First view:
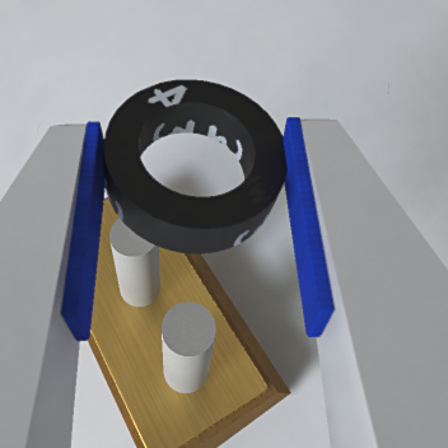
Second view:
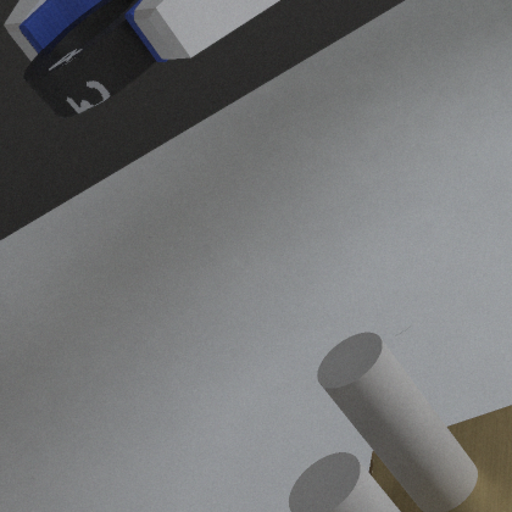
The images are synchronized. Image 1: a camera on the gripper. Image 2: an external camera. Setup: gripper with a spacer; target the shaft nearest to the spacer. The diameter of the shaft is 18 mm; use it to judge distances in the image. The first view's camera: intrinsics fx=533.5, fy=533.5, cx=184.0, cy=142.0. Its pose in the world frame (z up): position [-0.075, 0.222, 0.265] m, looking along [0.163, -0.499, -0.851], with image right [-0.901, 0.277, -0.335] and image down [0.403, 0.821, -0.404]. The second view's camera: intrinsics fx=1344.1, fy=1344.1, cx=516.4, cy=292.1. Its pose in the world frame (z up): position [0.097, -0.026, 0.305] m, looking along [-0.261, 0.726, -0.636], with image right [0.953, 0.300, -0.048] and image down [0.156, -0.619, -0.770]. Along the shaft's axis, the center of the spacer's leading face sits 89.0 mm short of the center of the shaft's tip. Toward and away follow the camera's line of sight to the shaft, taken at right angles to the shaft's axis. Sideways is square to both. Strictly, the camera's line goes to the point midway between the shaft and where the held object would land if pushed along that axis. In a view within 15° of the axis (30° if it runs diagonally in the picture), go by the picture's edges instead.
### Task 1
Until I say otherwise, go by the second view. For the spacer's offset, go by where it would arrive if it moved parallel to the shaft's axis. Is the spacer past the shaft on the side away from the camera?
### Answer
No

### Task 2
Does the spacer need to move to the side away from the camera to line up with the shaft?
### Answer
Yes

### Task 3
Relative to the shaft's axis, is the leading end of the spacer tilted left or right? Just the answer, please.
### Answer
right

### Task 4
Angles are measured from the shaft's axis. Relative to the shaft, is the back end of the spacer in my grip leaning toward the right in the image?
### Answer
No

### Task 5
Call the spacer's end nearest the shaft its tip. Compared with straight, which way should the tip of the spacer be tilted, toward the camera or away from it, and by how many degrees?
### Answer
Away from the camera, 5.1°

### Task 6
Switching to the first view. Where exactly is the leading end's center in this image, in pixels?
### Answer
(190, 175)

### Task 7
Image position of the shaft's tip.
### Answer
(188, 328)

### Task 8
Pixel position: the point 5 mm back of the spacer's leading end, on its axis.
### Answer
(194, 161)

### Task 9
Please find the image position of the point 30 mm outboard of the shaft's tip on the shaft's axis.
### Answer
(191, 292)

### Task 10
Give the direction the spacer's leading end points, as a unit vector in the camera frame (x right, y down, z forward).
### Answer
[-0.11, 0.60, 0.79]

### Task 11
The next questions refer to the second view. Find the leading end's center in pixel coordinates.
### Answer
(125, 63)

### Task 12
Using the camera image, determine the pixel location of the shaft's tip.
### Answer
(349, 359)

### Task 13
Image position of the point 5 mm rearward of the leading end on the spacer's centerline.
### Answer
(108, 44)

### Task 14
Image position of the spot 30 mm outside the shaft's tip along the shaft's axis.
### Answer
(280, 270)

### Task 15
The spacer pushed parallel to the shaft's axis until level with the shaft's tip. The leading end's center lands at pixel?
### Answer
(353, 360)

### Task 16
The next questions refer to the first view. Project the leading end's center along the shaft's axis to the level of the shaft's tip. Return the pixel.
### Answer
(183, 327)

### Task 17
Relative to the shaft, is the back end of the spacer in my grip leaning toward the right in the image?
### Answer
Yes

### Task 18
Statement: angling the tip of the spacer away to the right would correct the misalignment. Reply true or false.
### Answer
true
